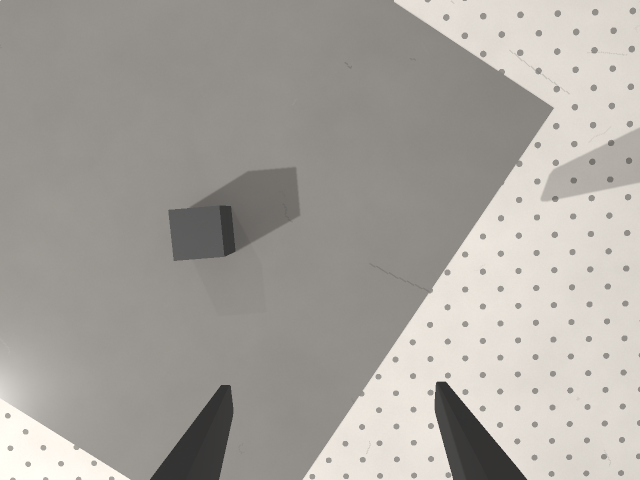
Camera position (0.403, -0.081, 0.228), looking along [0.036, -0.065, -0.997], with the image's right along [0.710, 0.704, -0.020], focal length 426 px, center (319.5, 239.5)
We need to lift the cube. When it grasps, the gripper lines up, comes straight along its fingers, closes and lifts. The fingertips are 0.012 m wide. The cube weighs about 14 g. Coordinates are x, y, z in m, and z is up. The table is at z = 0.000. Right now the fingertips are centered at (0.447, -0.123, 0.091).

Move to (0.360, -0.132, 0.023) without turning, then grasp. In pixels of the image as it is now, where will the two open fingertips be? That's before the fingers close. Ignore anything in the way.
(122, 224) and (260, 220)

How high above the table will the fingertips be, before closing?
0.023 m

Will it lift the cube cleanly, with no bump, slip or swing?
Yes.
